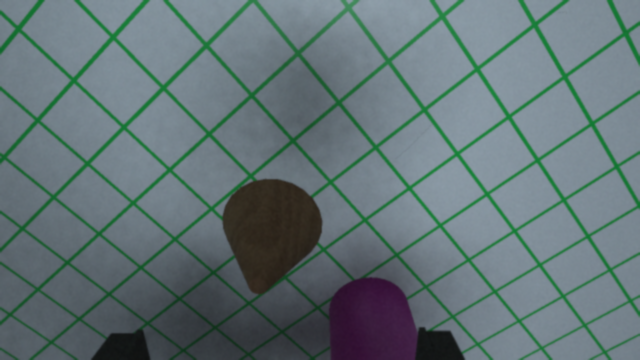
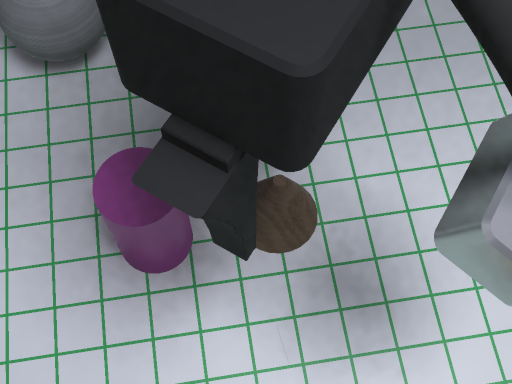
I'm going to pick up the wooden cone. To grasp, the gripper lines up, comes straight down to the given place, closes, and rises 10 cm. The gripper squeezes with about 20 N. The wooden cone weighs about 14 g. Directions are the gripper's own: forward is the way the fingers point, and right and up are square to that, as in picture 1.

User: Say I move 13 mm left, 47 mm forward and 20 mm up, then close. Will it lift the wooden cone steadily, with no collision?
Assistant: No.

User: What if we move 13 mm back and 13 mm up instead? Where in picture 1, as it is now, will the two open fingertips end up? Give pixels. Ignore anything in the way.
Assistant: (110, 357) and (436, 355)
